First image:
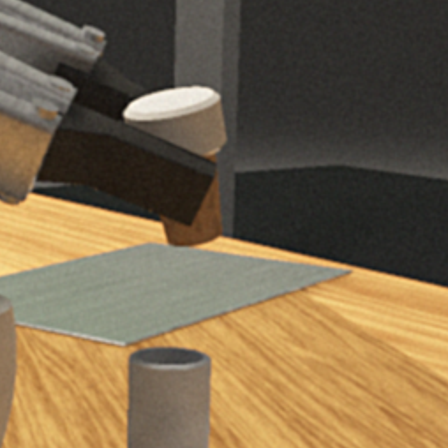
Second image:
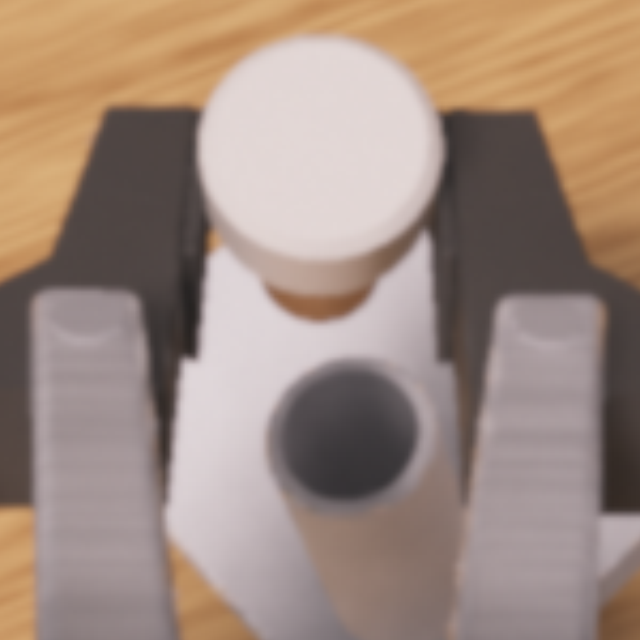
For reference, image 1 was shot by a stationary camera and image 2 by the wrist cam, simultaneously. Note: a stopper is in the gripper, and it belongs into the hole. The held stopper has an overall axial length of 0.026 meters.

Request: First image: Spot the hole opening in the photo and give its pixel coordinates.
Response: [169, 356]
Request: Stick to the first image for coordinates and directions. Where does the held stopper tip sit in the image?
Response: [194, 236]
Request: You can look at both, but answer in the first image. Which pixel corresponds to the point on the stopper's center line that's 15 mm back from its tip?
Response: [181, 159]
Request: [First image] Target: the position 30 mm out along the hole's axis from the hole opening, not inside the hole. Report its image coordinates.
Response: [173, 198]
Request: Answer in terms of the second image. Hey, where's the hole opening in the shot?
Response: [349, 433]
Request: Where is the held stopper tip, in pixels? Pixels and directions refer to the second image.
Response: [319, 262]
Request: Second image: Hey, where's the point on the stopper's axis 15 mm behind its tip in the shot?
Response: [320, 195]
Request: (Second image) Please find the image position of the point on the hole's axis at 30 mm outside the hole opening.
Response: [285, 268]
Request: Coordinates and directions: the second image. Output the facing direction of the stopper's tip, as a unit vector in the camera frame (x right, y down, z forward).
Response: [-0.01, 0.48, 0.88]
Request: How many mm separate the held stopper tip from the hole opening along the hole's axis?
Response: 23.3 mm
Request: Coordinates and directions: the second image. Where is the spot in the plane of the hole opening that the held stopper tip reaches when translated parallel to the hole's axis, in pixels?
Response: [365, 390]
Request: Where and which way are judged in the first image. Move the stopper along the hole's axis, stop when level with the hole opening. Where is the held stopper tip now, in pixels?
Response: [191, 359]
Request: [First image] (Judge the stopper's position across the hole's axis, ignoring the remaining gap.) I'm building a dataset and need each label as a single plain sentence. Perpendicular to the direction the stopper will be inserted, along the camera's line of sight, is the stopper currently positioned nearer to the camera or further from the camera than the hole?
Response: It is positioned nearer to the camera.
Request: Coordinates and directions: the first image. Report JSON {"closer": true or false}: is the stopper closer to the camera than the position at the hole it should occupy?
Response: {"closer": true}
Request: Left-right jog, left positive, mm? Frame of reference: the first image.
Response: 4.0 mm
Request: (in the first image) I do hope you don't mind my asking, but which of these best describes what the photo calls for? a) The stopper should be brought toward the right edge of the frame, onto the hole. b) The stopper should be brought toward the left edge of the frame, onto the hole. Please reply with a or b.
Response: b
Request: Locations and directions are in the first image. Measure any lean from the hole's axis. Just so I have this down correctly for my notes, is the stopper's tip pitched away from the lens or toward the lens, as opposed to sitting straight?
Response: Away
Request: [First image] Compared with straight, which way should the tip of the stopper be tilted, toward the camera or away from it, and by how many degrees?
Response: Toward the camera, 10°
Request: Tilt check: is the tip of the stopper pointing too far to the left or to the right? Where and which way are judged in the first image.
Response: right
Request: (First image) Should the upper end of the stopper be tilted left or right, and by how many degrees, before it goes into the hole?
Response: Right, 11 degrees
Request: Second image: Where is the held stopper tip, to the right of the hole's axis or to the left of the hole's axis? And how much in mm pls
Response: 2.7 mm right
